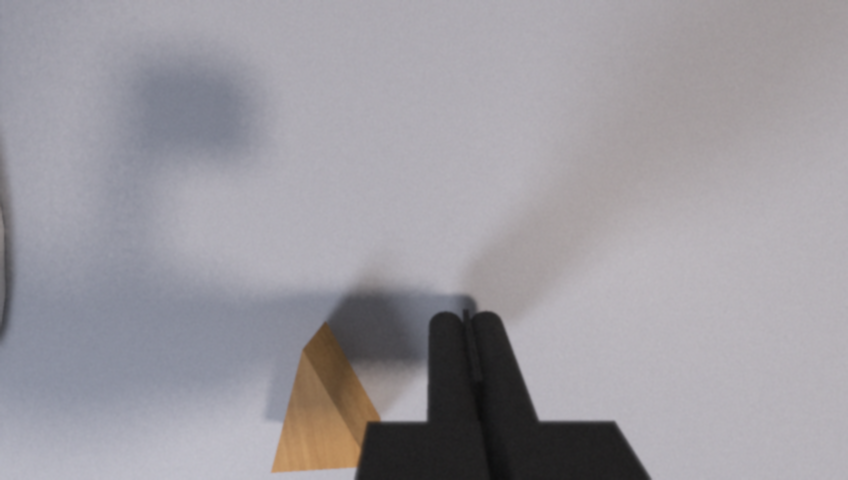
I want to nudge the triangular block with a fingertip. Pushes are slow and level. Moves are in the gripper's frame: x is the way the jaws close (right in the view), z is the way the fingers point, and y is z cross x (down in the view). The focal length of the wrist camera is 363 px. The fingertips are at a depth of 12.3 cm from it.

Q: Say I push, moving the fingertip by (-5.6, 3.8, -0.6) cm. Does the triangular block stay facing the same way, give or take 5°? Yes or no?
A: No

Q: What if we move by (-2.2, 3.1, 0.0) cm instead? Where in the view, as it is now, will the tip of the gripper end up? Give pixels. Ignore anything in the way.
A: (404, 413)
